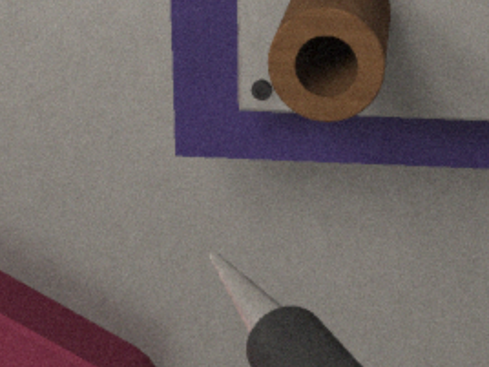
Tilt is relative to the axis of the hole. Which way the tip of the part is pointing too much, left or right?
It points too much to the left.

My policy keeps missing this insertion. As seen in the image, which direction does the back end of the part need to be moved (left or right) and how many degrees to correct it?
Left, 20 degrees

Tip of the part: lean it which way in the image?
Right

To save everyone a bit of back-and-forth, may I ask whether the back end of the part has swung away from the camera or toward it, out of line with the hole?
Toward

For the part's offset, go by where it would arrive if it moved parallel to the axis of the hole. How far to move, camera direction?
5.8 mm toward the camera.

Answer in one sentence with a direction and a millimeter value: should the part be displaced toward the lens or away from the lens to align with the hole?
It should be displaced 5.8 mm toward the lens.

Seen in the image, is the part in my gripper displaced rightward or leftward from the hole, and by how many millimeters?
Leftward, 7.7 mm
